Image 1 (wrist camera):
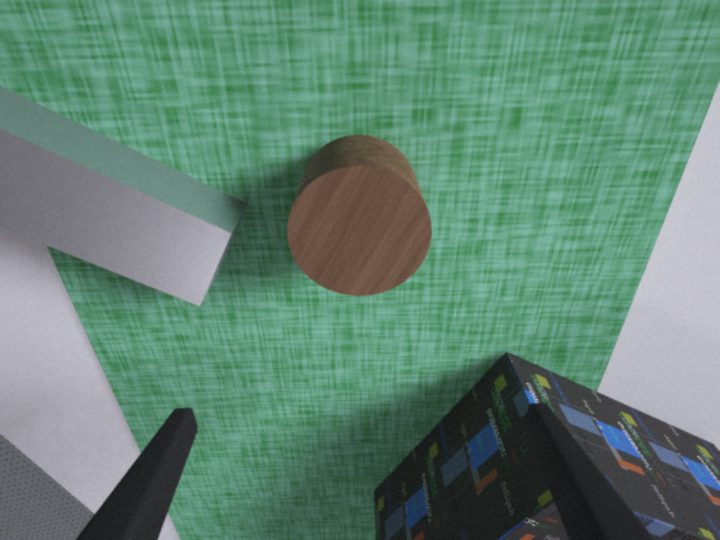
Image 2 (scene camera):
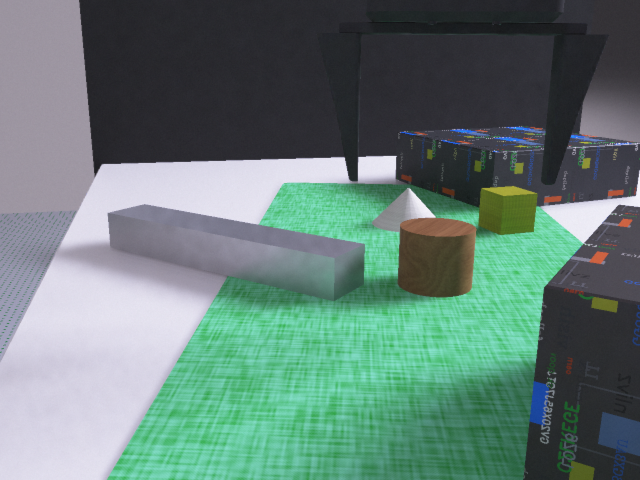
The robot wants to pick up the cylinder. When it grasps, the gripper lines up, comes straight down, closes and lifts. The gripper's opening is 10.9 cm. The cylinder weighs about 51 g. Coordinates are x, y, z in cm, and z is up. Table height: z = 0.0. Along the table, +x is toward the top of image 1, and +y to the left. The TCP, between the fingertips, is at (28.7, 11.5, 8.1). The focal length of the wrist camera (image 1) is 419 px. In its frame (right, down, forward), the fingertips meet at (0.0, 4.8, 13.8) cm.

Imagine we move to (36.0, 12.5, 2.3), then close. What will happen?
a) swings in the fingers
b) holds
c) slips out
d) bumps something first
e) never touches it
c
